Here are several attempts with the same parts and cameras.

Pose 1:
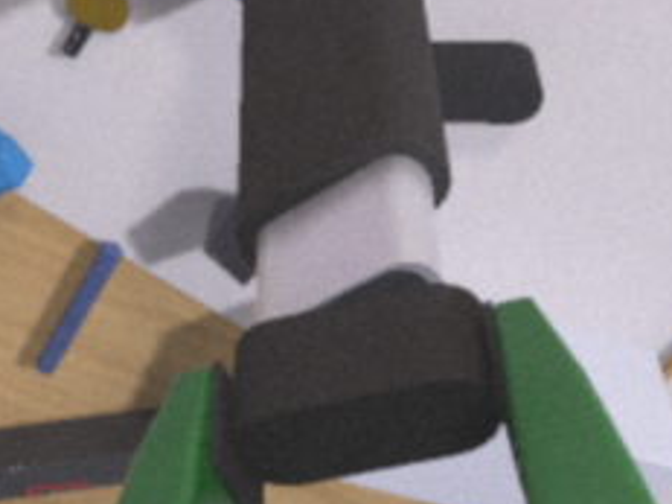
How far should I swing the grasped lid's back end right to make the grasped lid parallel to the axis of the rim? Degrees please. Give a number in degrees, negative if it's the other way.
0
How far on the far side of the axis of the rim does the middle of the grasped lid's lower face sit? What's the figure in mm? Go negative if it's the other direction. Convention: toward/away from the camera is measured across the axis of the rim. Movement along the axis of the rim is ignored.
-8
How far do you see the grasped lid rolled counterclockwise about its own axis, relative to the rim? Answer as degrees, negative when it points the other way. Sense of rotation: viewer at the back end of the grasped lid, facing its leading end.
-19
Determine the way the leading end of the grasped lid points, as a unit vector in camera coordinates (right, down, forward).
[-0.01, -0.77, 0.63]

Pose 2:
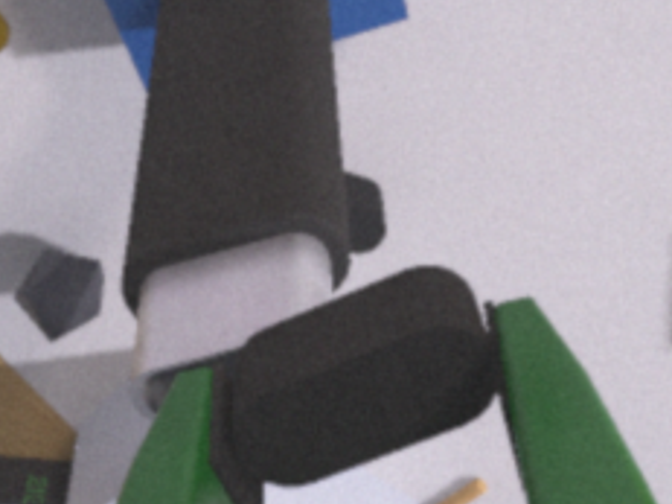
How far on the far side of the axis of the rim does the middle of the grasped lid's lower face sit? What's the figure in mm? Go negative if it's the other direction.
-9
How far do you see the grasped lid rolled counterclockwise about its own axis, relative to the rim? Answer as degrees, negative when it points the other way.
7
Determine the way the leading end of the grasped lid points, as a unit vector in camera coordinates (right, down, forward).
[-0.01, -0.56, 0.83]

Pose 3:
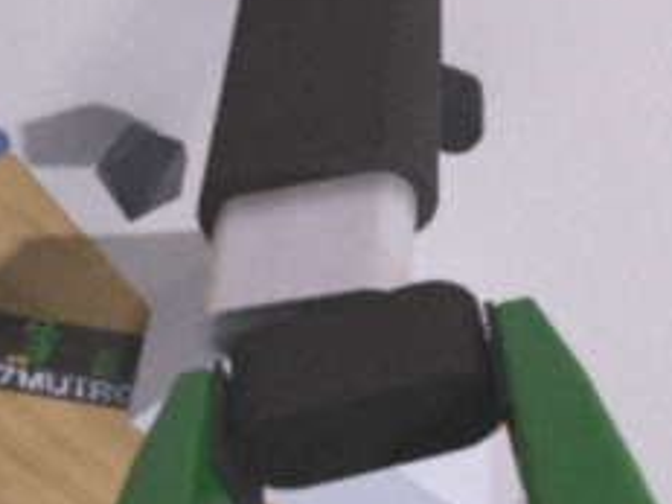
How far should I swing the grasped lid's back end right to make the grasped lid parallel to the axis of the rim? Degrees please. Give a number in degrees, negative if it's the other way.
-9
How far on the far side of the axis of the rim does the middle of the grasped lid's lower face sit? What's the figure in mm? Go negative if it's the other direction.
-3
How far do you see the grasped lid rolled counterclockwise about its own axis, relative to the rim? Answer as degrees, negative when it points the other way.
0
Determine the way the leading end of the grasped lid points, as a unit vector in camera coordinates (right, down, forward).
[-0.07, -0.76, 0.64]
